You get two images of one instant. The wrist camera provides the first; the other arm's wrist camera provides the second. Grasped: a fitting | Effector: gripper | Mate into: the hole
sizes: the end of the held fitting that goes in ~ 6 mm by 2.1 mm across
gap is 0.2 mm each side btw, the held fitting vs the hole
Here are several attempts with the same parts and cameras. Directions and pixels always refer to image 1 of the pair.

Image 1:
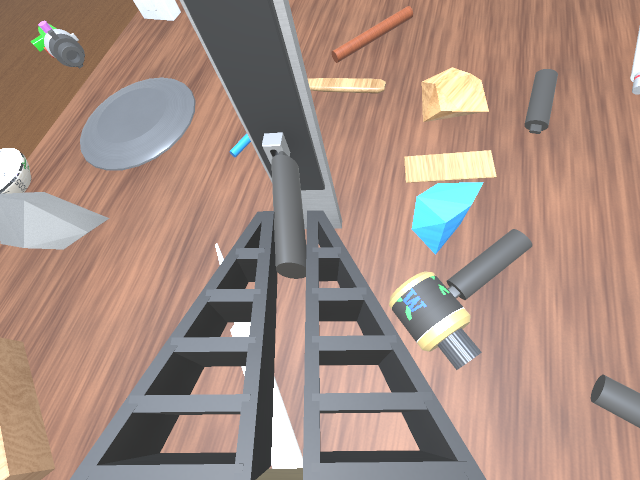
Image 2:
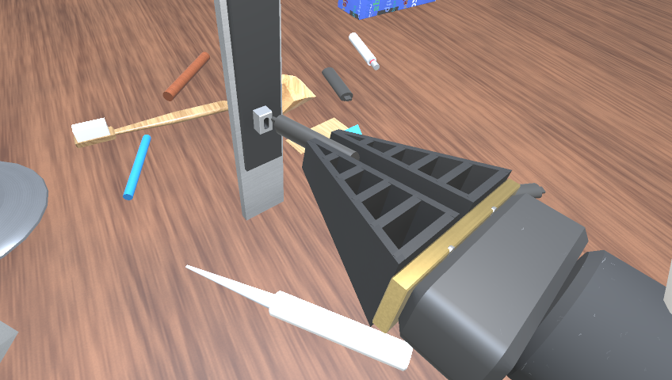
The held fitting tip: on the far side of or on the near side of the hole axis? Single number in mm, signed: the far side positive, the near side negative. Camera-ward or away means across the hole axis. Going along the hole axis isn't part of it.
-2

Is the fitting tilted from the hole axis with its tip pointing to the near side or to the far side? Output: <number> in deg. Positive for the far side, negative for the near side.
8

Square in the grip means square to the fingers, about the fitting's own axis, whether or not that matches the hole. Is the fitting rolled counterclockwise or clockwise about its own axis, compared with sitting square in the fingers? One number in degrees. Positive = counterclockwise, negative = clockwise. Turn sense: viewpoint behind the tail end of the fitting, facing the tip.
32
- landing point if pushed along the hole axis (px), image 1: (284, 154)
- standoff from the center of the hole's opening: 1 mm

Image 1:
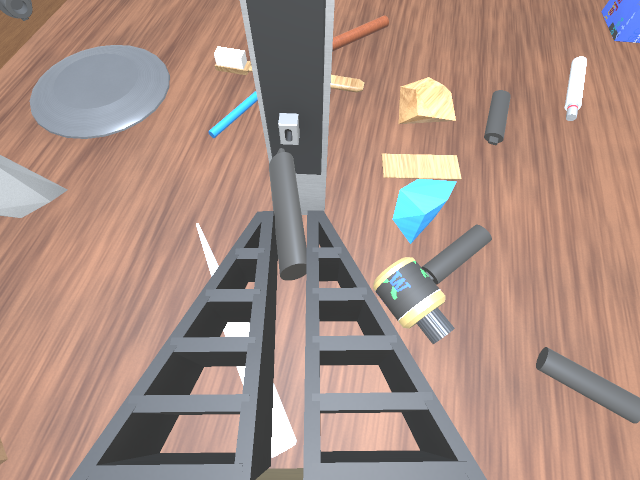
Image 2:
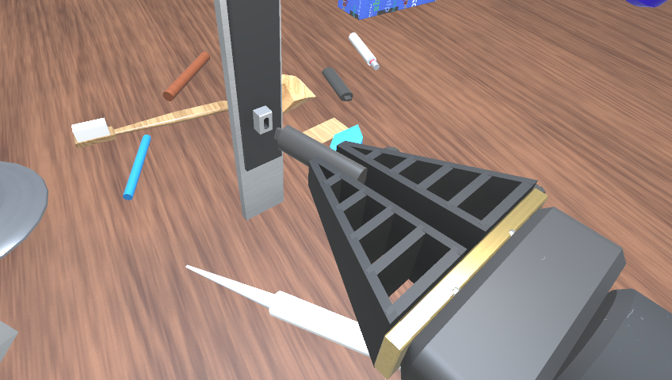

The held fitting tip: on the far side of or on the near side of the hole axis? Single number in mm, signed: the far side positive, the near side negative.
-2

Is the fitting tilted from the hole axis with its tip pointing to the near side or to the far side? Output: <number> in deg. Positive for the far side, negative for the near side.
4

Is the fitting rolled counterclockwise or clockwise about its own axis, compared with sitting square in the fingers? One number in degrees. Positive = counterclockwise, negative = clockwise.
-26
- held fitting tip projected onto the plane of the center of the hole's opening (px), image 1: (283, 130)
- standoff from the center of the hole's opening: 12 mm

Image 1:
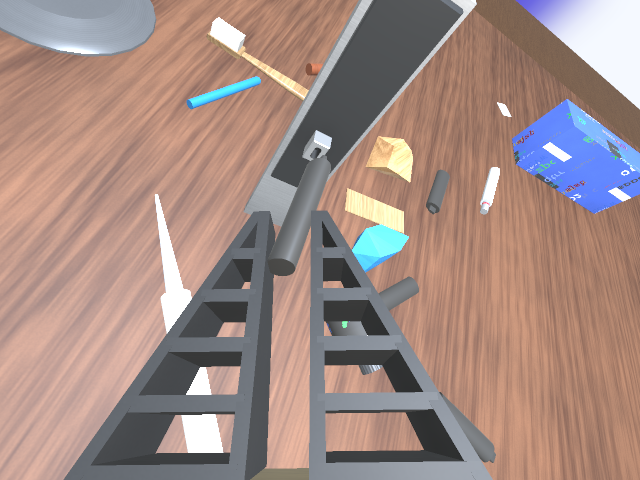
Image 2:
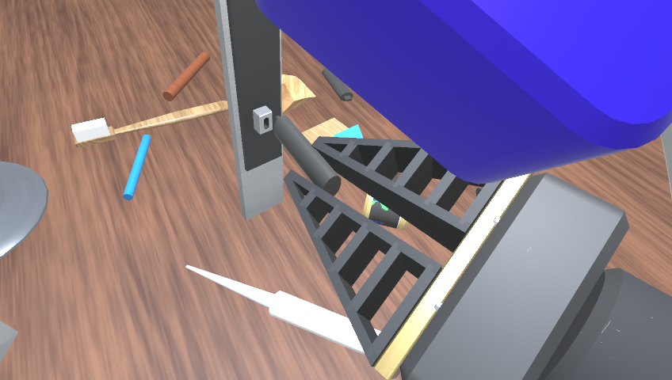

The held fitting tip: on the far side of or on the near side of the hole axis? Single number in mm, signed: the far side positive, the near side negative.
-6

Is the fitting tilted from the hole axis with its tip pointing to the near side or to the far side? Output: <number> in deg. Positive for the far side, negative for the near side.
2

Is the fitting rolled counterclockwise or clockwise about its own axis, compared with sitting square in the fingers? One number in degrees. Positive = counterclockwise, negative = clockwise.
-33
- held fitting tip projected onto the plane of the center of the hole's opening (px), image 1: (324, 144)
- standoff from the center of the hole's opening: 8 mm

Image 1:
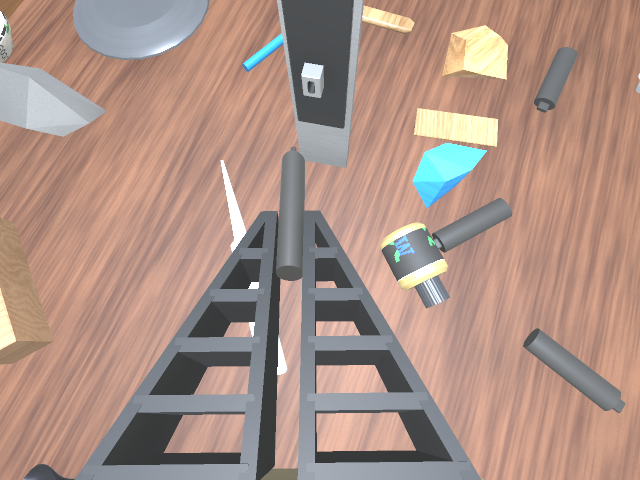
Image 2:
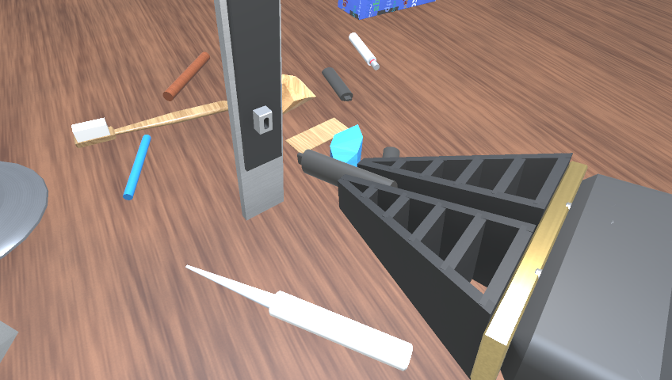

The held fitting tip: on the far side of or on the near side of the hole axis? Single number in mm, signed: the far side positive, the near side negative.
2

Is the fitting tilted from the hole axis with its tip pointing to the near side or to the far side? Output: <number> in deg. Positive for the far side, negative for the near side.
14

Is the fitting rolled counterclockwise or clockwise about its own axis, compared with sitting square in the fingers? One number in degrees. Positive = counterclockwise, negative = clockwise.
0
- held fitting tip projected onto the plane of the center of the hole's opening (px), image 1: (310, 91)
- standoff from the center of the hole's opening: 27 mm

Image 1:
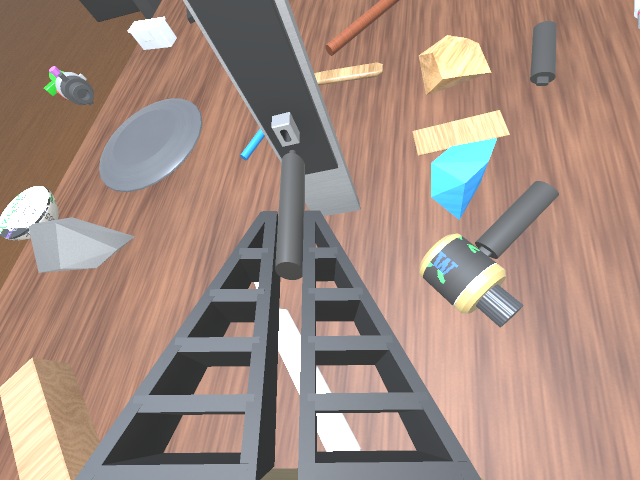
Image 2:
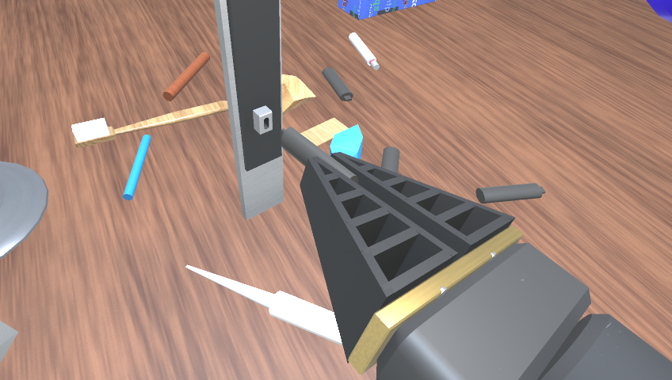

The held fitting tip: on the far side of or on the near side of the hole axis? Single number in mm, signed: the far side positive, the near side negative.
0

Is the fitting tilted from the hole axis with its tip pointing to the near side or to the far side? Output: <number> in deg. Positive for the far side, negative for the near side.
4

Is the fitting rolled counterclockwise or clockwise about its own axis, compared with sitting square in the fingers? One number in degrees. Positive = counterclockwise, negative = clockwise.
9
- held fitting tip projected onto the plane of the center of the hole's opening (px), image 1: (294, 137)
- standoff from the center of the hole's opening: 9 mm

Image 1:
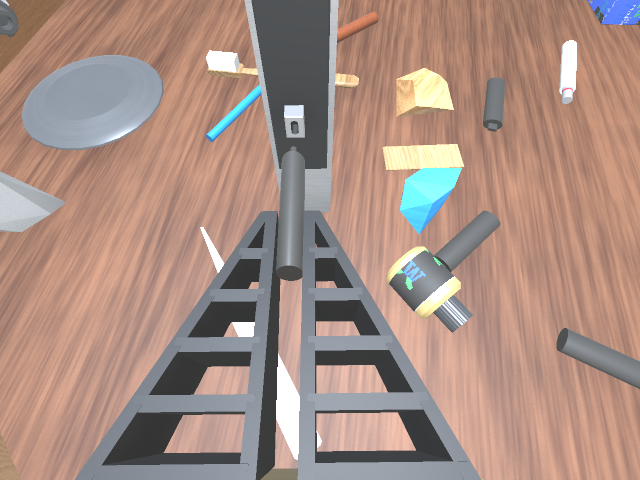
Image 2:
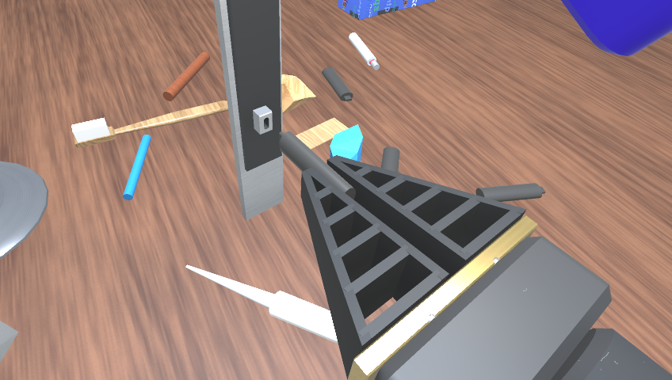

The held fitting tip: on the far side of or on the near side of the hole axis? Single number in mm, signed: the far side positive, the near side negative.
0

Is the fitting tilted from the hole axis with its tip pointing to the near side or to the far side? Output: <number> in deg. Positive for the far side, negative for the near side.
0

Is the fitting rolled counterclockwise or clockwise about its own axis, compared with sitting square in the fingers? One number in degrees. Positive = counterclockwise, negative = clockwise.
0
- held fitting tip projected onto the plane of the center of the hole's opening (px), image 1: (294, 127)
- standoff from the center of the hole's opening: 12 mm
